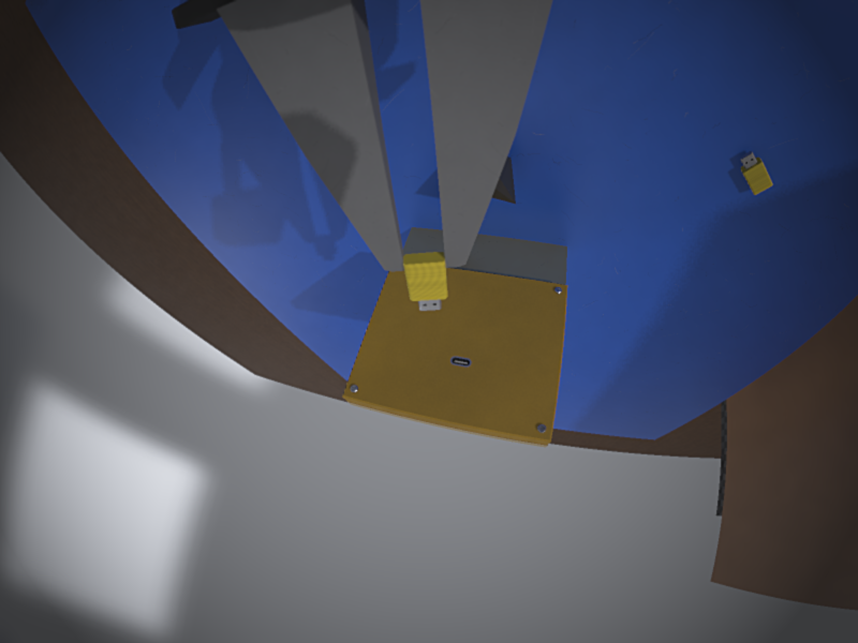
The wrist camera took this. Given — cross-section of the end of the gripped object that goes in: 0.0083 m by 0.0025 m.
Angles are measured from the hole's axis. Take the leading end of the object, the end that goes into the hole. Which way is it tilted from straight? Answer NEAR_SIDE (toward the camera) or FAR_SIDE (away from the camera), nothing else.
NEAR_SIDE
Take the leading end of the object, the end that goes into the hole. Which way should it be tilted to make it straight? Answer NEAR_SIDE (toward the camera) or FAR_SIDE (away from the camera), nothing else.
FAR_SIDE
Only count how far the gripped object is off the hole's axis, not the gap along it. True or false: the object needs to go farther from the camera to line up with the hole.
False
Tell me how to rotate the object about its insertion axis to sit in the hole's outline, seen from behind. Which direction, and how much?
Clockwise, 16 degrees
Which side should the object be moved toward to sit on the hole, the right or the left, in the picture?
right
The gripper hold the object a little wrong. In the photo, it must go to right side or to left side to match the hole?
Right side
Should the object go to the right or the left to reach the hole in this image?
The right
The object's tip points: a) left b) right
a
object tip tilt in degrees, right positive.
-4
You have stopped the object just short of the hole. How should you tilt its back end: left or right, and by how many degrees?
Left, 4°
